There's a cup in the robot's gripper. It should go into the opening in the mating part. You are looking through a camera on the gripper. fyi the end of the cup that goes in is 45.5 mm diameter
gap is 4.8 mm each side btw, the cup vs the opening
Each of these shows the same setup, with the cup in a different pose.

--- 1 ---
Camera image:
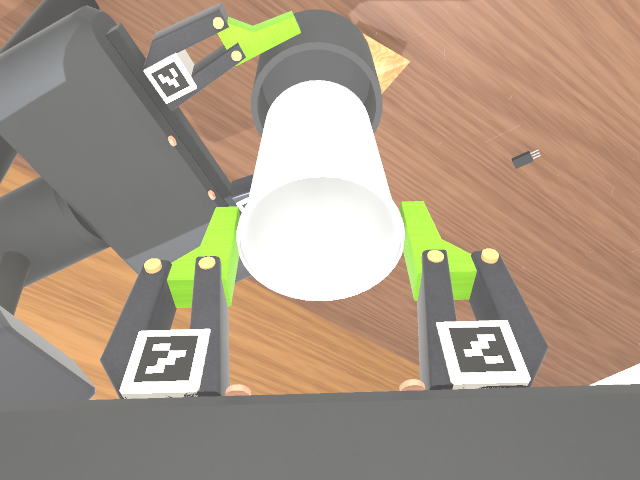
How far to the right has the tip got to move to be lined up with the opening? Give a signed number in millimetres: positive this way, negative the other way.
0.0

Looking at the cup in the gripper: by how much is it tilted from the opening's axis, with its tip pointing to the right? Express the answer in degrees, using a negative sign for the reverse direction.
0.0
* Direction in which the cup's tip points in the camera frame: [-0.02, -0.66, 0.75]

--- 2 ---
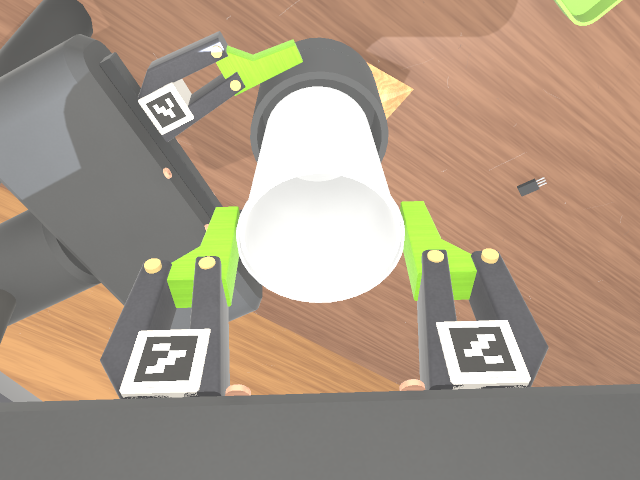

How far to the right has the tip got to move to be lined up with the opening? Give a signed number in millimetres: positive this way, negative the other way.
0.7

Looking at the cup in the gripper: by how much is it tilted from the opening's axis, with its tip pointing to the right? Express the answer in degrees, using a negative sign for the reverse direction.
0.0
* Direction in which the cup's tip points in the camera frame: [-0.02, -0.62, 0.78]

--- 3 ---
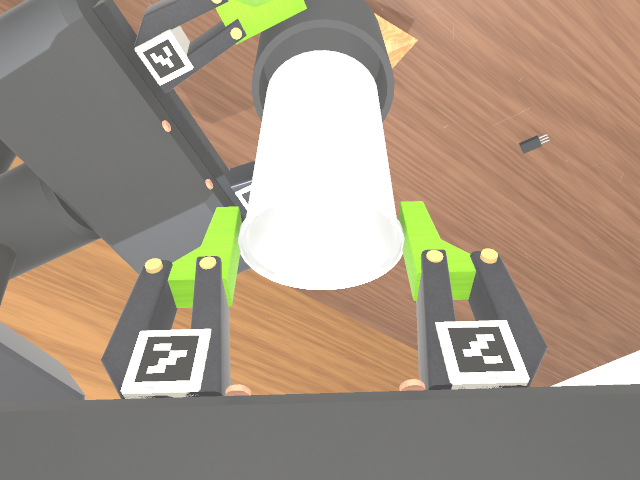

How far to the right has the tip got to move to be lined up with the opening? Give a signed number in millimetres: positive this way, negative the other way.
0.5

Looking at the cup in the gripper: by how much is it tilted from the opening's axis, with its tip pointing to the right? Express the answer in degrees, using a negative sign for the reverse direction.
2.0
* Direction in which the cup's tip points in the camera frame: [0.01, -0.82, 0.58]

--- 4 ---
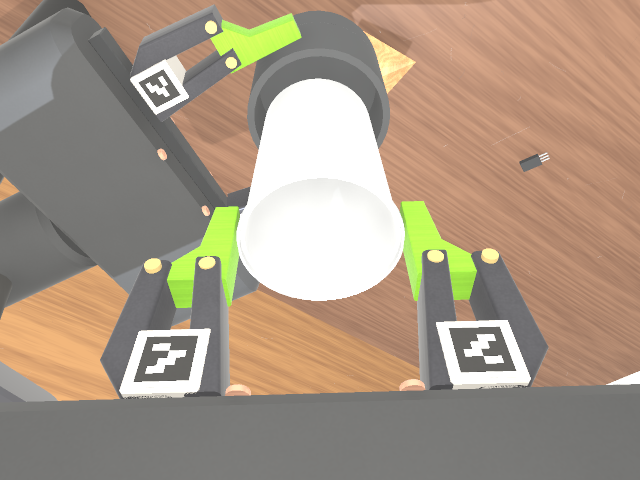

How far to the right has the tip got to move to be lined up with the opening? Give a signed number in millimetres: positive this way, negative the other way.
0.7

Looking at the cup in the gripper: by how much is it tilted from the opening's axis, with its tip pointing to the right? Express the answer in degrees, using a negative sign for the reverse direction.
0.0
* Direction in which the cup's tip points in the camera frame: [-0.02, -0.67, 0.75]

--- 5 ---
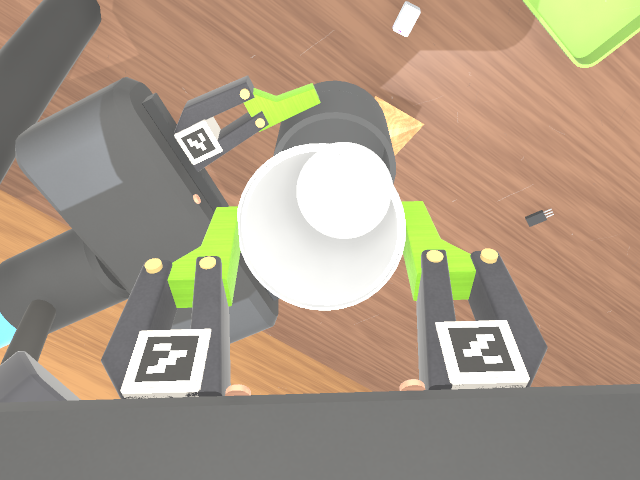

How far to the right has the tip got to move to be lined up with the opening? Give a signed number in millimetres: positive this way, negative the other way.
-4.3

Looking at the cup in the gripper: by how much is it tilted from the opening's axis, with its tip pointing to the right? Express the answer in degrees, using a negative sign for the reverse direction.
6.6
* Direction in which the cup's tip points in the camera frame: [0.15, -0.26, 0.96]

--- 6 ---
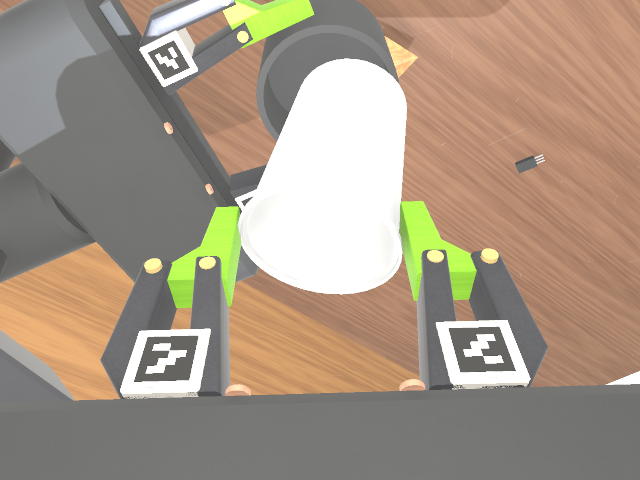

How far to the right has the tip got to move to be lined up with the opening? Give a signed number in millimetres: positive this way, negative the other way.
-9.3

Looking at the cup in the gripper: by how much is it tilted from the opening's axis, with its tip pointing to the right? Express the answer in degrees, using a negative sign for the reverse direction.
12.8
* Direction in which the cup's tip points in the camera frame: [0.18, -0.77, 0.61]

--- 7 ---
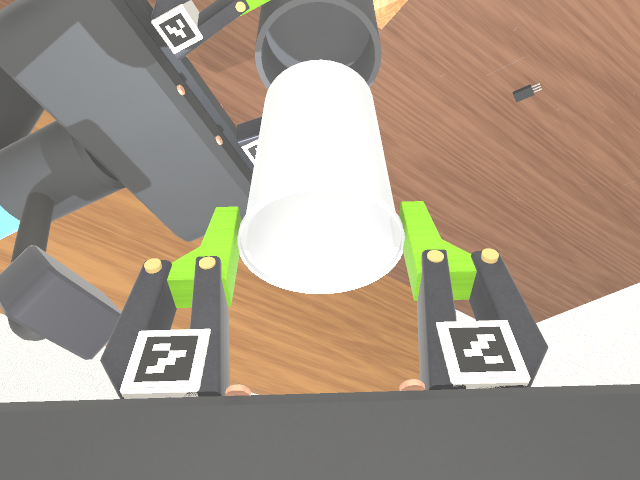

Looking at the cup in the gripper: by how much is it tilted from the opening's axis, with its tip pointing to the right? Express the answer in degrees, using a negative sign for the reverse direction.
0.0
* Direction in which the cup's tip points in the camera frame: [-0.01, -0.77, 0.64]

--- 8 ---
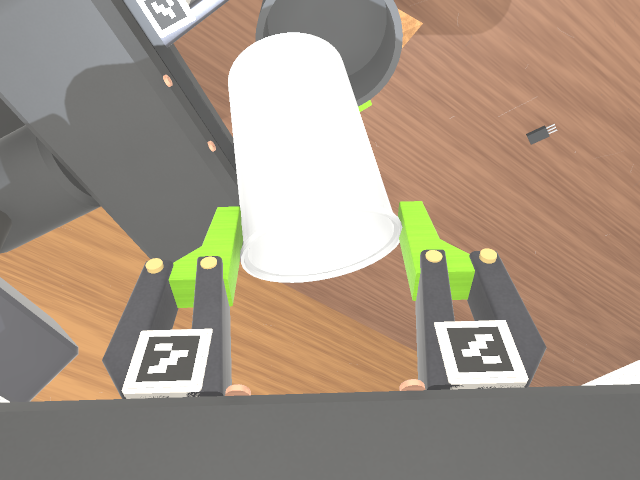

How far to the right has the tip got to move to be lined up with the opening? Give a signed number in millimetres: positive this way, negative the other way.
17.0

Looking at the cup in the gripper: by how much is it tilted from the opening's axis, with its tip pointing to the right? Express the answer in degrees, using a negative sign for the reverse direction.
-10.2
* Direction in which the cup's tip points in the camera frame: [-0.19, -0.89, 0.42]
